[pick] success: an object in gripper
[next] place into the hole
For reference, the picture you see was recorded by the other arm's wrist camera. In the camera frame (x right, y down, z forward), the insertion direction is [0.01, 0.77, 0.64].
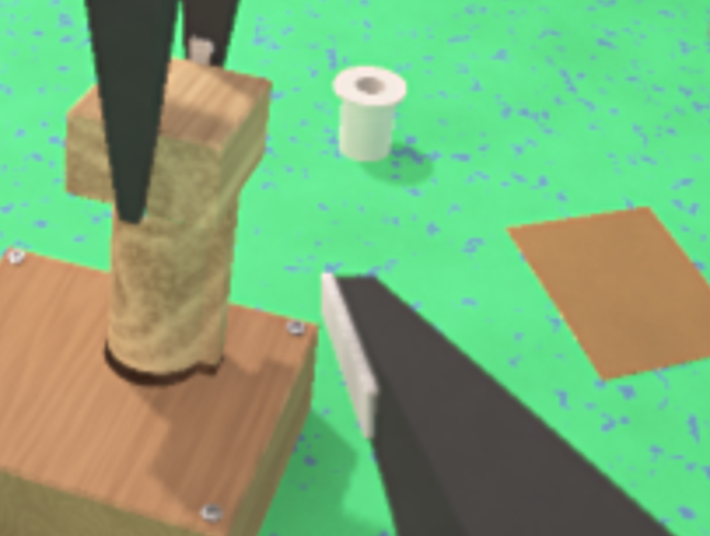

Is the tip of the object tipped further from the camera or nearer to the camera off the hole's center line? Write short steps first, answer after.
Tip at [157, 340]
50 mm back along its center line: [167, 185]
If it were straight, that would be at [154, 195]
The difference has a component of 10.2 px further from the camera
At about 2.4 px/mm, that's 10.2 / 2.4 = 4.2 mm
Its top leans asin(4.2 / 50) = 5° that way, so its tip points nearer to the camera
Answer: Nearer
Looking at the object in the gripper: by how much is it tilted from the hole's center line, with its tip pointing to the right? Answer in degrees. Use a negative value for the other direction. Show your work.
Tip at [157, 340]
50 mm back along its center line: [167, 185]
If it were straight, that would be at [154, 195]
The difference has a component of 13.7 px to the right
At about 4.0 px/mm, that's 13.7 / 4.0 = 3.4 mm
Its top leans asin(3.4 / 50) = 4° that way, so its tip points to the left
Answer: -4
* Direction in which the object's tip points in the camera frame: [-0.06, 0.82, 0.57]
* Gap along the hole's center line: 4.0 mm
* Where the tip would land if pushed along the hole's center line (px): [158, 350]
